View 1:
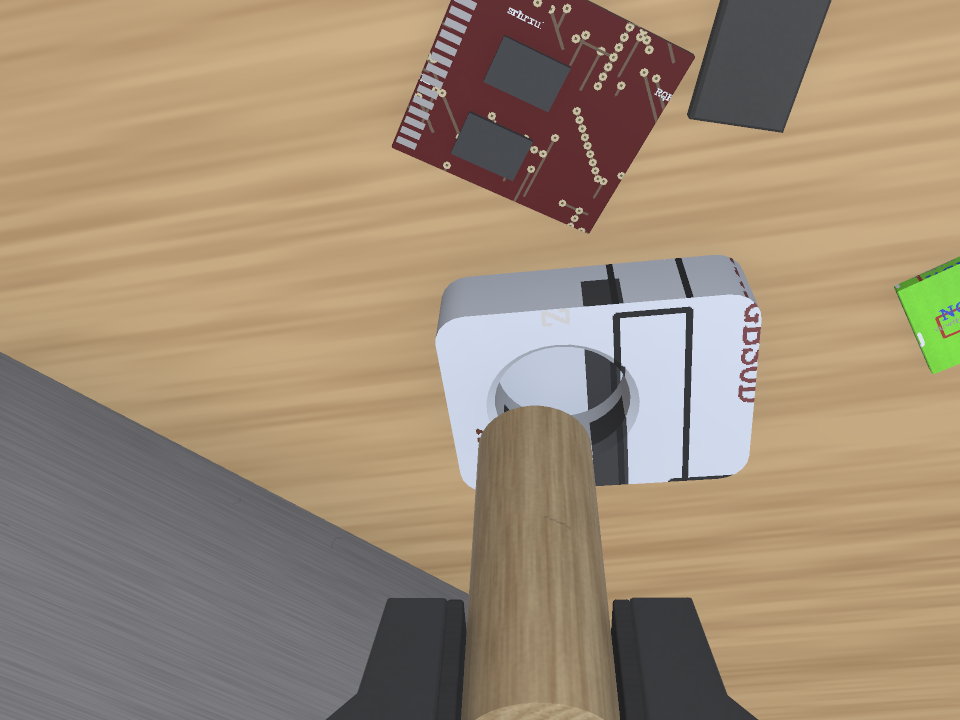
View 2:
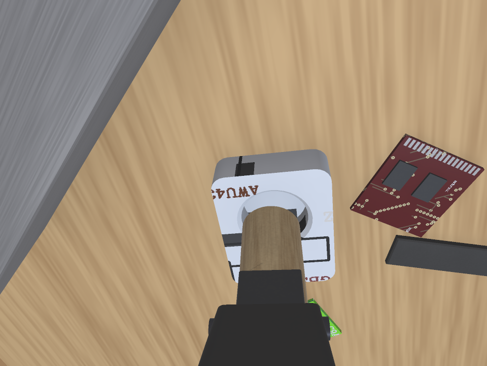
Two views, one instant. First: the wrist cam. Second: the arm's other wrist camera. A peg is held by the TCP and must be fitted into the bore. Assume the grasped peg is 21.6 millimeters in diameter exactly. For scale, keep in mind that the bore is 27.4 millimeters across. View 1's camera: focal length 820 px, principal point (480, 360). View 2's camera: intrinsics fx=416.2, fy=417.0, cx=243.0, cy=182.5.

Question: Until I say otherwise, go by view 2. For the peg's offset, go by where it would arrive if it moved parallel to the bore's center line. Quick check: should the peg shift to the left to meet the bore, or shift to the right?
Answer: It should shift to the right.
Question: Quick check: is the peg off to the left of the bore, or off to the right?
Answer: It's off to the left.
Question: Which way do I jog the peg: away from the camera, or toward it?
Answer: away
